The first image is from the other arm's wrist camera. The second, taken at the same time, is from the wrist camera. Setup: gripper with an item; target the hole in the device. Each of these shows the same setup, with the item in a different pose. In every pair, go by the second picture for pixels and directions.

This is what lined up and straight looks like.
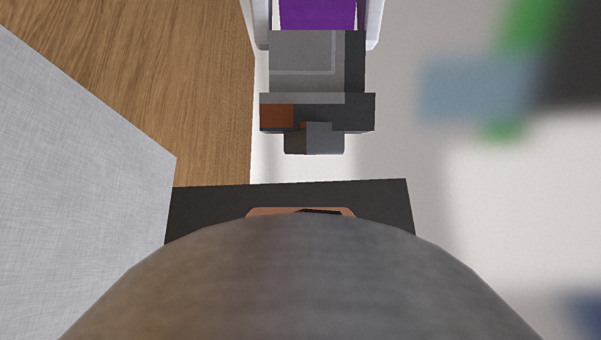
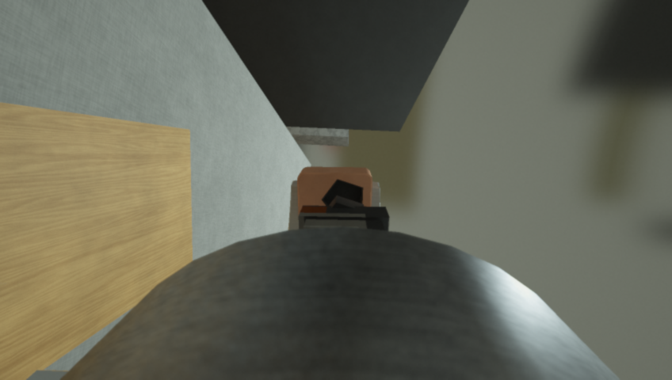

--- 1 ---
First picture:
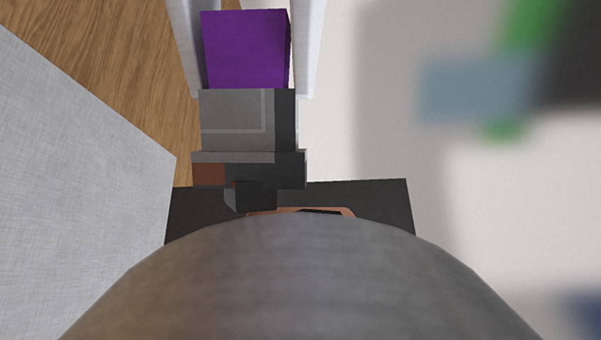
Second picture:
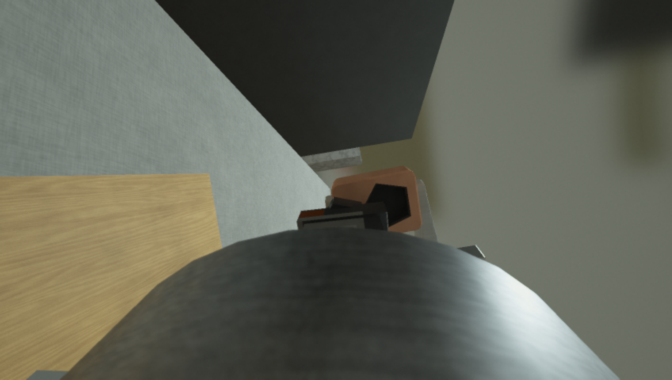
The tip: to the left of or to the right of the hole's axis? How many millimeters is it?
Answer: 24 mm left

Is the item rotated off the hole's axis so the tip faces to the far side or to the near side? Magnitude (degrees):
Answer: 4° to the near side

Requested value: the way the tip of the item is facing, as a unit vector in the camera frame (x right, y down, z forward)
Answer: [0.03, -0.31, 0.95]

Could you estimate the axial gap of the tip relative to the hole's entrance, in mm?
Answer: 5

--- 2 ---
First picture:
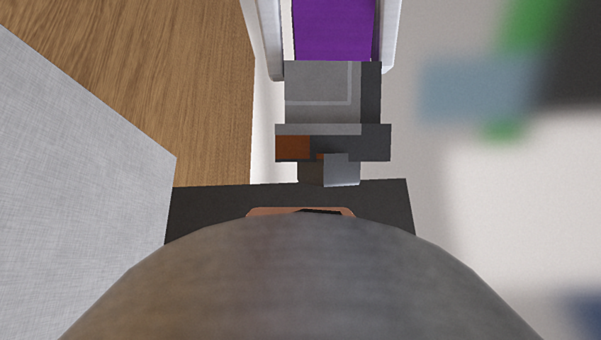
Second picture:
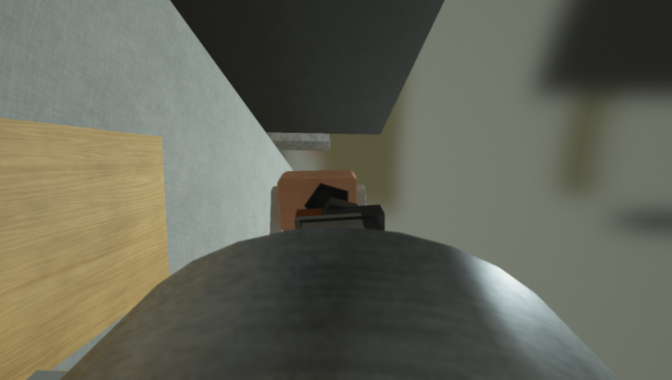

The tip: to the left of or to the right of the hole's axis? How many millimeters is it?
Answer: 5 mm right

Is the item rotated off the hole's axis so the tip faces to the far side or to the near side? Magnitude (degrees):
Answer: 0°

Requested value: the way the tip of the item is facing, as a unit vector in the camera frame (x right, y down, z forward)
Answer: [-0.03, -0.29, 0.96]

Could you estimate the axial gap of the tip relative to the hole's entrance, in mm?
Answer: 14

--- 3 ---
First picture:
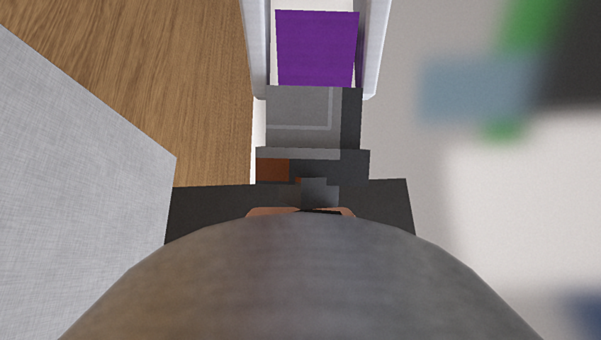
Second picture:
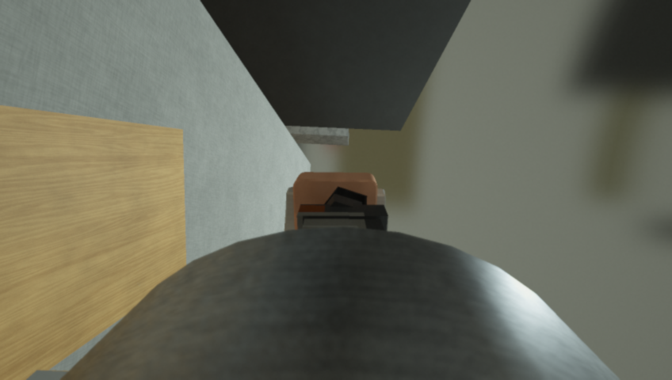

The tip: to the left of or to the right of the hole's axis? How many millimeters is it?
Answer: 2 mm left

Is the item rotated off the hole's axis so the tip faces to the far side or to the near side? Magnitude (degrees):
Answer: 1° to the near side

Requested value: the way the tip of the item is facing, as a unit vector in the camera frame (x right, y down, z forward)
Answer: [0.01, -0.33, 0.94]

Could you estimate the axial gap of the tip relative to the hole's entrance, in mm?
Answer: 6

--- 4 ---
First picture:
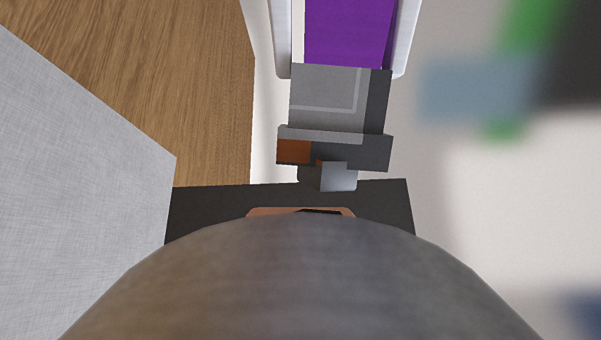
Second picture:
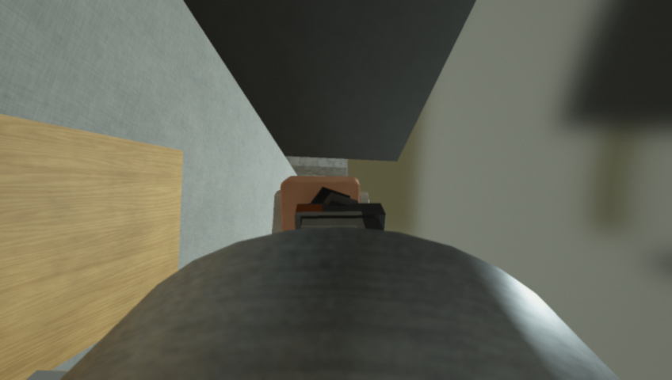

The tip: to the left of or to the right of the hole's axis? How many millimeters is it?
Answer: 5 mm right

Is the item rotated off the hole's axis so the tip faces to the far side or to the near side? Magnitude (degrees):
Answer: 9° to the near side

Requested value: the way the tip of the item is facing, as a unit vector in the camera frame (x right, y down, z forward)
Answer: [-0.04, -0.35, 0.93]

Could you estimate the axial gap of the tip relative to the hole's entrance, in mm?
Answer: 13

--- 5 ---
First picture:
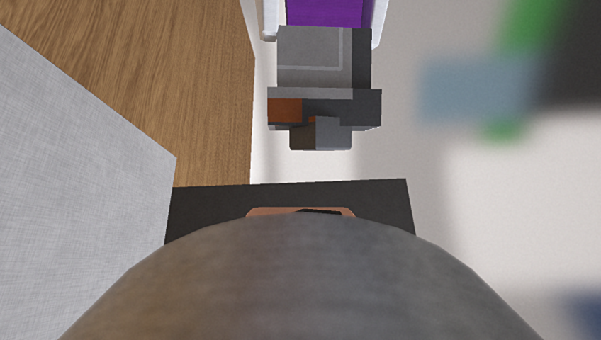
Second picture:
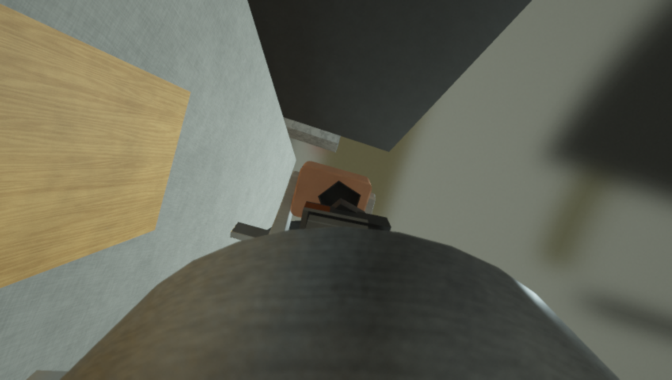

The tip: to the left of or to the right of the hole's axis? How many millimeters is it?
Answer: 2 mm right

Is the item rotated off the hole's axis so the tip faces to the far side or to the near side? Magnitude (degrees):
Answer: 2° to the far side

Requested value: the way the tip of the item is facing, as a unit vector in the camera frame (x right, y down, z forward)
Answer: [0.02, -0.26, 0.97]

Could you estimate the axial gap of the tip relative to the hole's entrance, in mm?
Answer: 26
